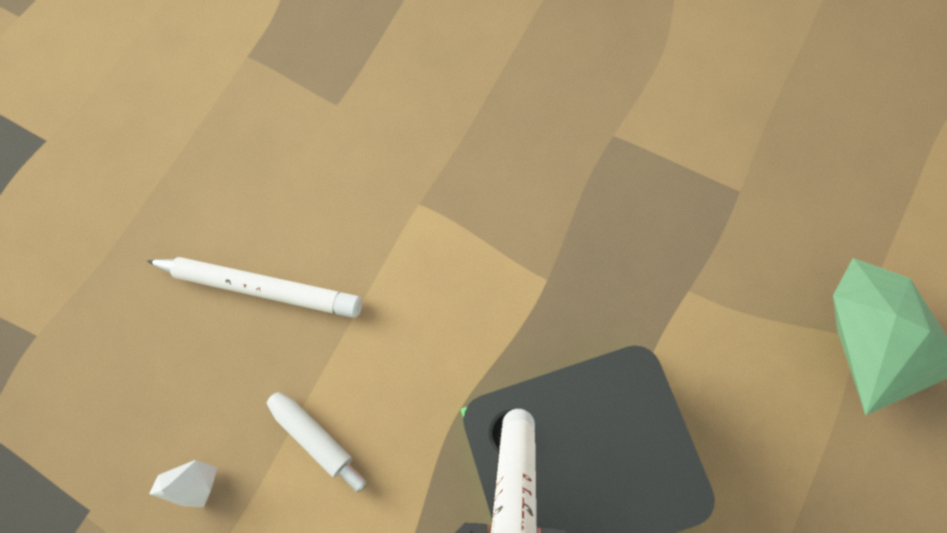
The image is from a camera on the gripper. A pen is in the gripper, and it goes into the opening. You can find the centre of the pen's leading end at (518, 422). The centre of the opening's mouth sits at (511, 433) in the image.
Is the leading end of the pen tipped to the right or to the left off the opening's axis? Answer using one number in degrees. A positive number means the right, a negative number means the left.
-1

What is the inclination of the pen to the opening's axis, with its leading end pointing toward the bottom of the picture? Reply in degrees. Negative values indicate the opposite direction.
-26

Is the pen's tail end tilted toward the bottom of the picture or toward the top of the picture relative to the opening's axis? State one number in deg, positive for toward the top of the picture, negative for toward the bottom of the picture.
-26
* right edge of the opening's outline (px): (532, 432)
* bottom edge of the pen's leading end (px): (519, 434)
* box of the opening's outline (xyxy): [491, 412, 532, 454]
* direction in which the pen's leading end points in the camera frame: [0.08, -0.14, 0.99]
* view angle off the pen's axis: 21 degrees

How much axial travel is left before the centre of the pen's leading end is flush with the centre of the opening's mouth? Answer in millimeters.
Hard to tell from nearly end-on: roughly 12 to 36 mm. A look from the side would help.
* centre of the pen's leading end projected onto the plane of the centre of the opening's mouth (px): (522, 430)
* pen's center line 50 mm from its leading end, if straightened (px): (509, 403)
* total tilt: 26 degrees
